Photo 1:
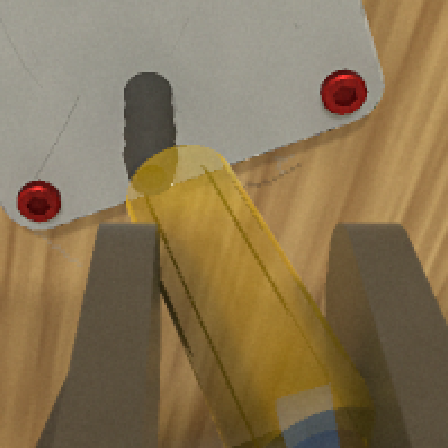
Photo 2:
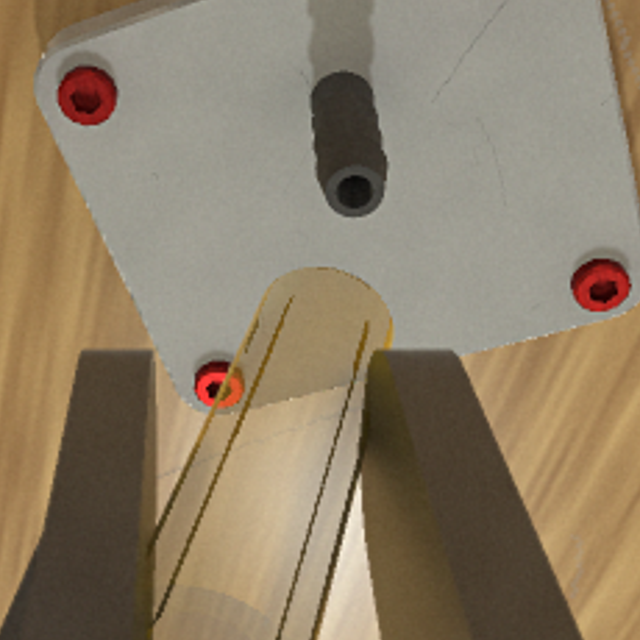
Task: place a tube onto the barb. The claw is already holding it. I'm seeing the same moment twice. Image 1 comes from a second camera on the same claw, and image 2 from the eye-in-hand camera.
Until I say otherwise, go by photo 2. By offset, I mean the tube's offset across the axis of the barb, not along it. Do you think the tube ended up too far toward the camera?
No
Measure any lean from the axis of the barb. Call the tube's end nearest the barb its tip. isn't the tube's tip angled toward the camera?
no
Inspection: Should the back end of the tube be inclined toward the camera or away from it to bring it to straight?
The back end should be inclined 3° away from the camera.
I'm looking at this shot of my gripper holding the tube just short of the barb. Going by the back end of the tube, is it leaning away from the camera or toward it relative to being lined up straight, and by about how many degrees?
Toward the camera, 3°
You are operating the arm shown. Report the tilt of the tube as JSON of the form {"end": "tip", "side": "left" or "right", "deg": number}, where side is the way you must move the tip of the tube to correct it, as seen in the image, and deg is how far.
{"end": "tip", "side": "left", "deg": 13}
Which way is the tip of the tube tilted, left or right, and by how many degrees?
Right, 13 degrees
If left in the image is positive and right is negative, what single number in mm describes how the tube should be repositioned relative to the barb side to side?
-3 mm
